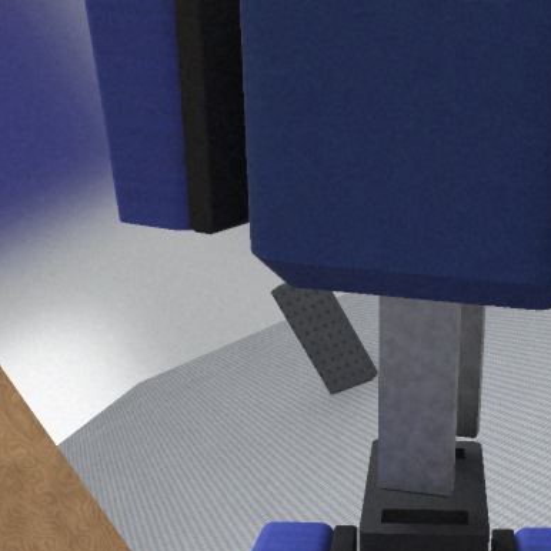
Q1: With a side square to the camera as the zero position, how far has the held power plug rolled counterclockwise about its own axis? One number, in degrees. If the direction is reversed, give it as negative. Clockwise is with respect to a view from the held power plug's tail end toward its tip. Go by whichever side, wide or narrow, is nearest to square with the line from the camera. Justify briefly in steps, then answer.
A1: Across its tip, its midline runs from [398, 456] to [465, 464]
Square to the camera, that would run from [397, 459] to [466, 461]
So it's rolled about 12° clockwise
Answer: -12
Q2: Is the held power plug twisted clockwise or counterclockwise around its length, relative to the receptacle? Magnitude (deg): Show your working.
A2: Across its tip, its midline runs from [398, 456] to [465, 464]
Matched to the receptacle, that would run from [397, 459] to [466, 461]
So it's rolled about 12° clockwise
Answer: clockwise, 12 deg
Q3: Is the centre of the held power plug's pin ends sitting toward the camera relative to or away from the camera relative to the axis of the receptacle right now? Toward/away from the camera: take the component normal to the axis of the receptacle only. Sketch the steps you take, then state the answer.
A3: Tip at [432, 460], receptacle at [426, 482]
Gap along the axis ≈ 1.4 mm
Pushed straight in, it lands at [431, 474]
Its miss has a component of 8.7 px away from the camera
Scale that way ≈ 4.93 px/mm
Offset = 8.7 / 4.93 = 1.8 mm
Answer: away
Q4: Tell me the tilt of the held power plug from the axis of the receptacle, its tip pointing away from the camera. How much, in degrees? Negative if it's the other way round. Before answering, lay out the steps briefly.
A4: If it were straight, the held power plug would be seen about 64° from end-on
It's seen about 64° from end-on
Its tail end leans 64 - 64 = 0°
Answer: 0
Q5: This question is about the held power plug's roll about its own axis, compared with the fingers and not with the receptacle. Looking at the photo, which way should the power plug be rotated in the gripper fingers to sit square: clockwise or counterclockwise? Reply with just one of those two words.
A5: clockwise
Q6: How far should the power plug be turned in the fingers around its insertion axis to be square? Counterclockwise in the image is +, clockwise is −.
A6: -12°
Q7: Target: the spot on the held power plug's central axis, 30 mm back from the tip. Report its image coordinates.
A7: [442, 119]
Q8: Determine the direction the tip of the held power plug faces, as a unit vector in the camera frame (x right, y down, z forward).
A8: [-0.05, 0.92, 0.38]
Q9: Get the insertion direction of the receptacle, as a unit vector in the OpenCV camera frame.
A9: [-0.05, 0.92, 0.38]
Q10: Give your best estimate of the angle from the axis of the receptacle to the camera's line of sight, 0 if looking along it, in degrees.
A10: 63 deg
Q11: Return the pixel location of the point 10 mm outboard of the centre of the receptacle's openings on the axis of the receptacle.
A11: [429, 378]
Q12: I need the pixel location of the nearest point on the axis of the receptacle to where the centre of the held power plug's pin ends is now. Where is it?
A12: [426, 469]
